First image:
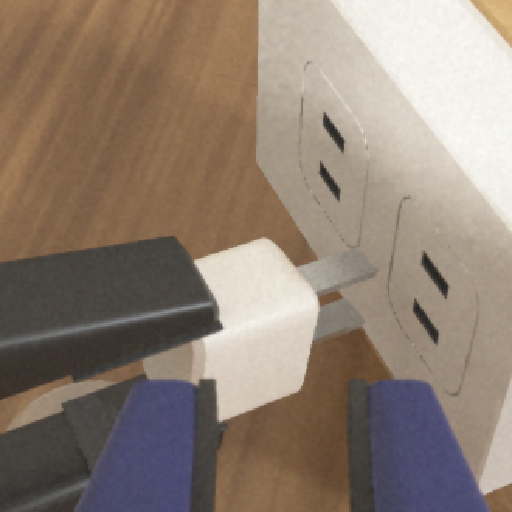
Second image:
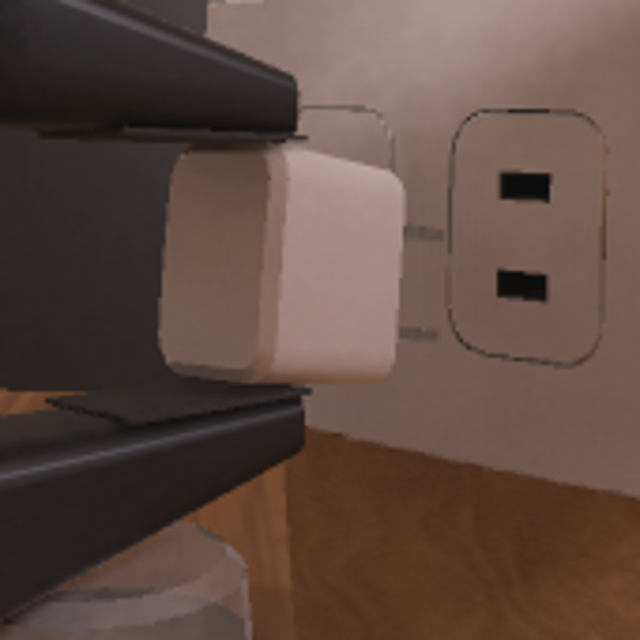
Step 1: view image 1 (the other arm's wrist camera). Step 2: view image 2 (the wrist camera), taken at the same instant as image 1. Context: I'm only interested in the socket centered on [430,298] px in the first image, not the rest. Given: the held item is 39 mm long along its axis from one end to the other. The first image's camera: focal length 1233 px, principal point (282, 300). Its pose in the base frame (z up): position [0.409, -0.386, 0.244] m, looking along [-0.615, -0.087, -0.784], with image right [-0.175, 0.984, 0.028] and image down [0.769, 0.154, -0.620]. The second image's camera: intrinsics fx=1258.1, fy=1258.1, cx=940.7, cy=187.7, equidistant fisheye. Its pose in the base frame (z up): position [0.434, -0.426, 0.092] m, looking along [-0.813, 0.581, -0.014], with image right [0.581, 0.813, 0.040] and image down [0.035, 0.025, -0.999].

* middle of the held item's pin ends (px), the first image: (361, 286)
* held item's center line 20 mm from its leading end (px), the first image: (265, 321)
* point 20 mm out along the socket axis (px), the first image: (324, 338)
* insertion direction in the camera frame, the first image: [0.90, -0.32, 0.29]
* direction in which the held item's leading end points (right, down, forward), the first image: [0.85, -0.30, 0.44]
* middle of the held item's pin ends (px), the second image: (423, 284)
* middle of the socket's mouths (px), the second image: (522, 236)
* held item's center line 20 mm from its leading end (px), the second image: (324, 272)
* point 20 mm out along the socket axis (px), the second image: (418, 241)
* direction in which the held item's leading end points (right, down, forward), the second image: [0.23, 0.13, 0.96]
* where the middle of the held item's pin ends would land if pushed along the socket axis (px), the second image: (453, 282)
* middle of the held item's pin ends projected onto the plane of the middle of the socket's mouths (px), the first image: (392, 275)
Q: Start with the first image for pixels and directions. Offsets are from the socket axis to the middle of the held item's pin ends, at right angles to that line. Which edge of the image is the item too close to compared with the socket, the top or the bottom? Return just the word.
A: top
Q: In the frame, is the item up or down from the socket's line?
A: It's up from the line in the frame.
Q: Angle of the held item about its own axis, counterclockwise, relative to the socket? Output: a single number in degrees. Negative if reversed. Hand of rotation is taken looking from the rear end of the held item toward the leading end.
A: 2
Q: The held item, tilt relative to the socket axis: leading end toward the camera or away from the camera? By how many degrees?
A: away, 10°
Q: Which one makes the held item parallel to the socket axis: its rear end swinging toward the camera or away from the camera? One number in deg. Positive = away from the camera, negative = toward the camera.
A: 10
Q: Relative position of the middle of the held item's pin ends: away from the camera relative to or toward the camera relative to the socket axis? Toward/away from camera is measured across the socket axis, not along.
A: away
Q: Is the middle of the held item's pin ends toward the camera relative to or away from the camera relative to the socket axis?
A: away
